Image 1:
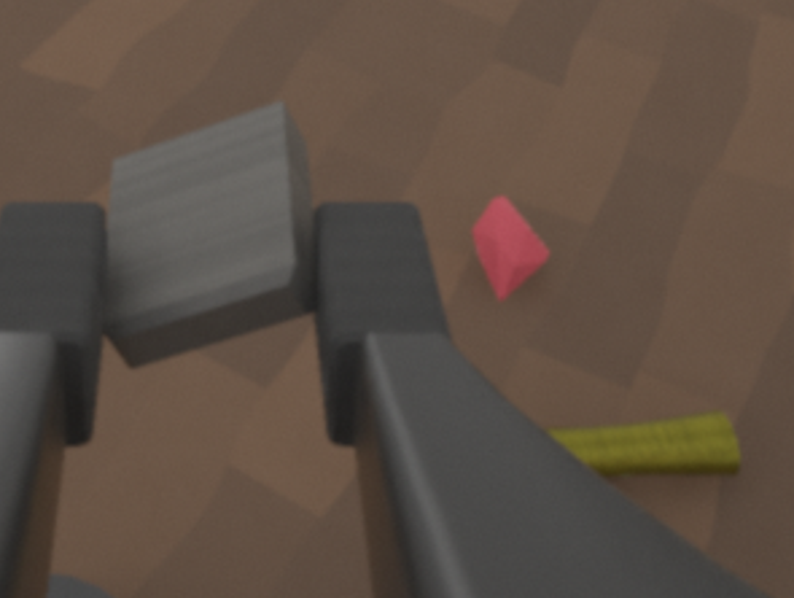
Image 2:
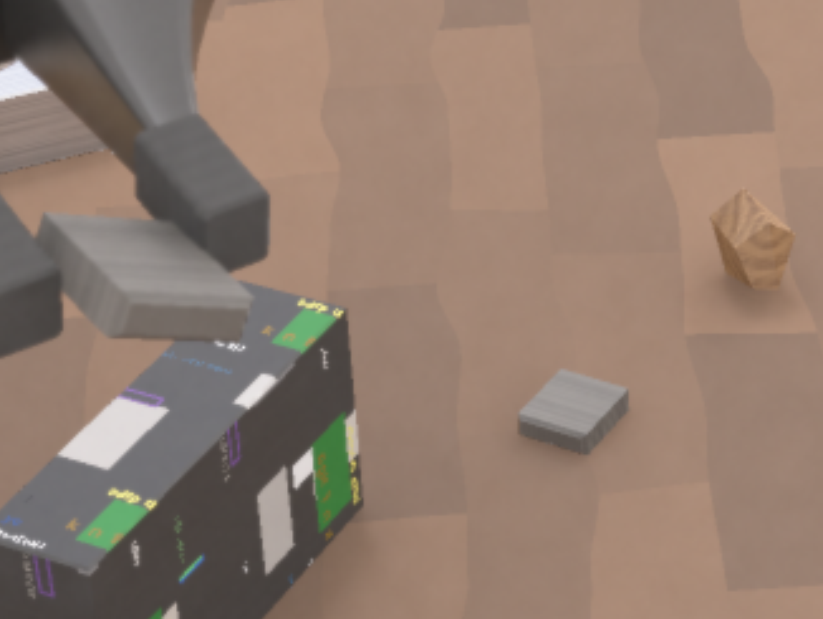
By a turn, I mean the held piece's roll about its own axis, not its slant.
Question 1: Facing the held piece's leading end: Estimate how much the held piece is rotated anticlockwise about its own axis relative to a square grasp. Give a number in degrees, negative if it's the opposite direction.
-25
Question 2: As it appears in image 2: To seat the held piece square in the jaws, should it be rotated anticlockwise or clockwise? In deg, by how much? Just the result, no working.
Anticlockwise, 25 deg
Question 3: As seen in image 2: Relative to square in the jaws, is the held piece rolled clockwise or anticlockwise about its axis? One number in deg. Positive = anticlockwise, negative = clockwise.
-25
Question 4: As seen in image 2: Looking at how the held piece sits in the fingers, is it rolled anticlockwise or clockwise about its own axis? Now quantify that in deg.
Clockwise, 25 deg
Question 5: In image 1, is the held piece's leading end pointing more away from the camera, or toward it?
Away
